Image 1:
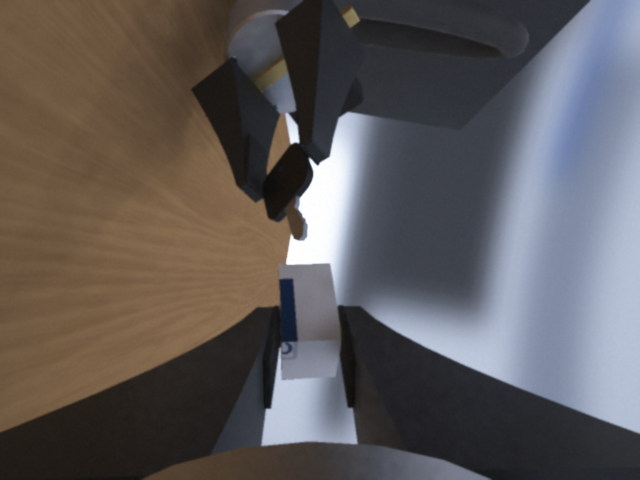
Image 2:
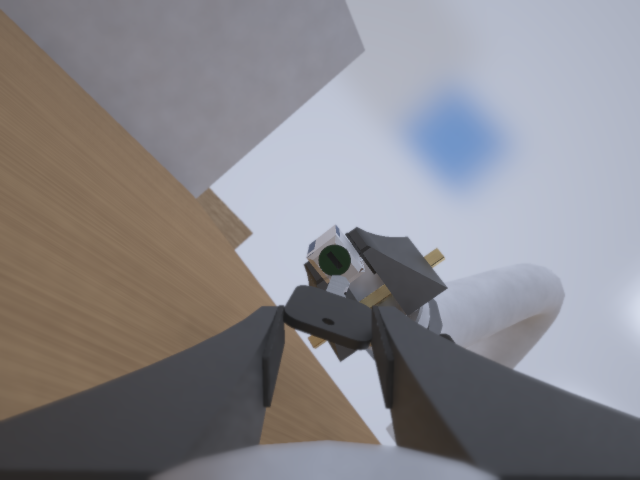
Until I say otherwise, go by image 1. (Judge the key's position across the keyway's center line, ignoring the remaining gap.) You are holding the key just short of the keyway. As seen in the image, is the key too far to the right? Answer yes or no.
Yes
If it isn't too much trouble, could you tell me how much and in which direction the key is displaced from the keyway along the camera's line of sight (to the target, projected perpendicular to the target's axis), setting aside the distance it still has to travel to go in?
4 mm toward the camera
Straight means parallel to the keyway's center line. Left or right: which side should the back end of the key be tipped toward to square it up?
Right
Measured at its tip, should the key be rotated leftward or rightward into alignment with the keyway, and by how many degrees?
Leftward, 8°
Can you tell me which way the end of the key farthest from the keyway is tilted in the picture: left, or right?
Left
